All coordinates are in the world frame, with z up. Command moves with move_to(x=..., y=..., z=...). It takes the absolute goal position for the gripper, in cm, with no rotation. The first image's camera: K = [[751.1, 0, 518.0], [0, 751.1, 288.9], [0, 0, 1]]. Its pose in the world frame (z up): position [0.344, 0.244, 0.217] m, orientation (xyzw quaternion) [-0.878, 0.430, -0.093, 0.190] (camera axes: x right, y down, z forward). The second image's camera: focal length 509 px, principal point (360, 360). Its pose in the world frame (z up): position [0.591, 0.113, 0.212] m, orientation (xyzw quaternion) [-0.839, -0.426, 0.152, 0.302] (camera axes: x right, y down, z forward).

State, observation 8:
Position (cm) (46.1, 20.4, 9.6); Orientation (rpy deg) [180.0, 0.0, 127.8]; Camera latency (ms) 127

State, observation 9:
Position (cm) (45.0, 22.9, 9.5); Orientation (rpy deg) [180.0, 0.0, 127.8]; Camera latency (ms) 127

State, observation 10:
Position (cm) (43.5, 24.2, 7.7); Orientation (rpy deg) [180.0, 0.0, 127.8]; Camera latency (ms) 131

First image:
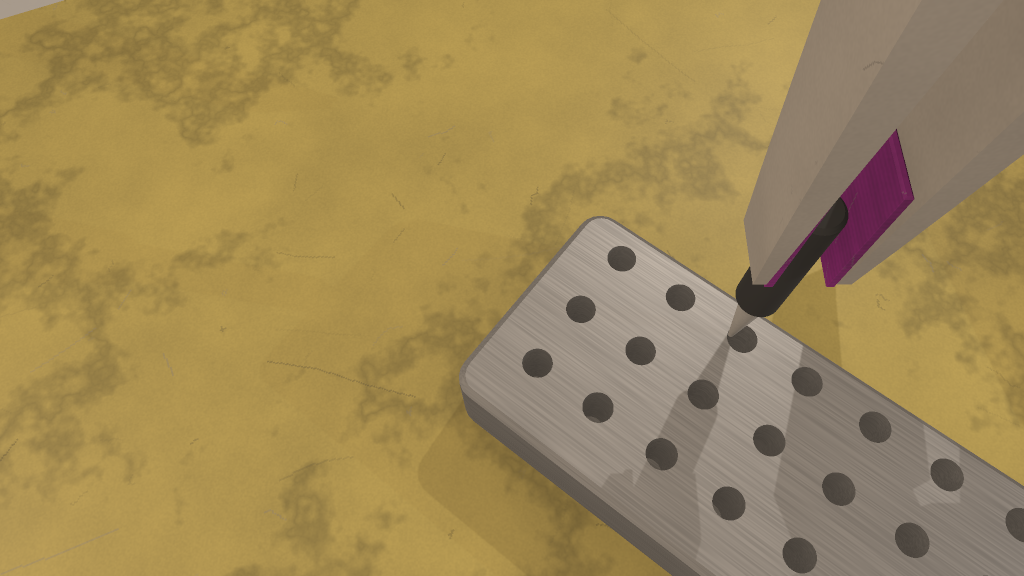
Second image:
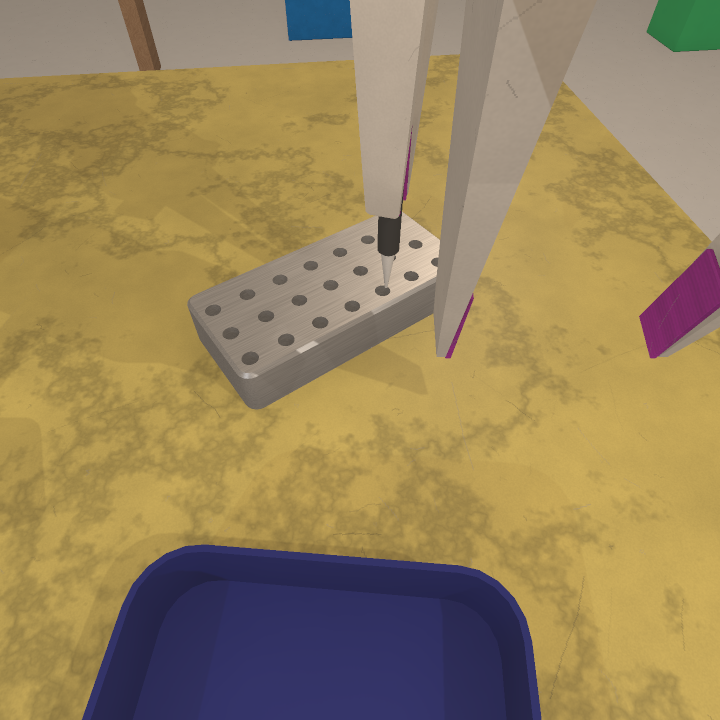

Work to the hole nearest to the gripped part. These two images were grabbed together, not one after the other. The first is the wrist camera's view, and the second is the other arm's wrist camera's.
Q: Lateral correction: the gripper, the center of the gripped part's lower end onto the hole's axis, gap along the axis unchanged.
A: move_to(x=43.6, y=23.9, z=7.7)
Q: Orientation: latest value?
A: [180.0, 0.0, 127.8]
